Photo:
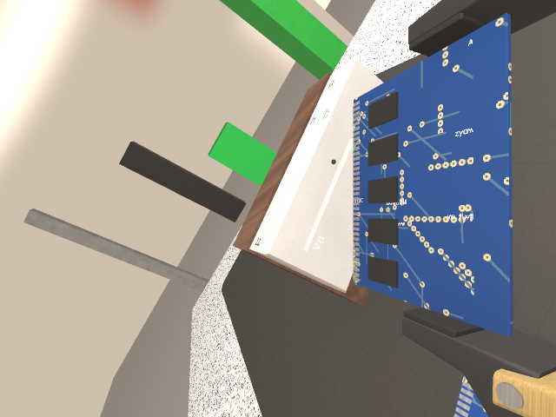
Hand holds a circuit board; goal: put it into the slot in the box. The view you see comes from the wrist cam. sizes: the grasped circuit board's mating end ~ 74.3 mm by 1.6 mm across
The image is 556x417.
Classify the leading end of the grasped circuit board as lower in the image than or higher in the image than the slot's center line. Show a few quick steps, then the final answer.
Leading end at (354, 191), slot at (340, 166)
Gap along the axis ≈ 3.3 mm
Pushed straight in, it lands at (349, 191)
Its miss has a component of 26.3 px toward the bottom of the picture
Scale that way ≈ 2.42 px/mm
Offset = 26.3 / 2.42 = 10.9 mm
Answer: lower
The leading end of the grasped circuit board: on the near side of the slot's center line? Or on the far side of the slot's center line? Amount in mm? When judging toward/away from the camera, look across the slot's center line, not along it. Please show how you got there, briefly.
Leading end at (354, 191), slot at (340, 166)
Gap along the axis ≈ 3.3 mm
Pushed straight in, it lands at (349, 191)
Its miss has a component of 4.7 px to the far side
Scale that way ≈ 1.98 px/mm
Offset = 4.7 / 1.98 = 2.4 mm
Answer: far side, 2.4 mm
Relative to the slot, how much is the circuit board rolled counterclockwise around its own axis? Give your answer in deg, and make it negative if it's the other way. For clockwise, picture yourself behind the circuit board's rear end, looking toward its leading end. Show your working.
Across its leading end, its midline runs from (354, 279) to (354, 104)
Matched to the slot, that would run from (321, 273) to (384, 118)
So it's rolled about 26° counterclockwise
Answer: 26
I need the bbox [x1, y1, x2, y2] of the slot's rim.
[303, 93, 372, 248]
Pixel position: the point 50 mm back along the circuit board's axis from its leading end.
(487, 176)
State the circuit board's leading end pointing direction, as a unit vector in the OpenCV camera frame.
[-0.40, 0.01, 0.92]
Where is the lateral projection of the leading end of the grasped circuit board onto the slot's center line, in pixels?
(345, 165)
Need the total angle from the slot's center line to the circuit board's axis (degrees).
0 degrees
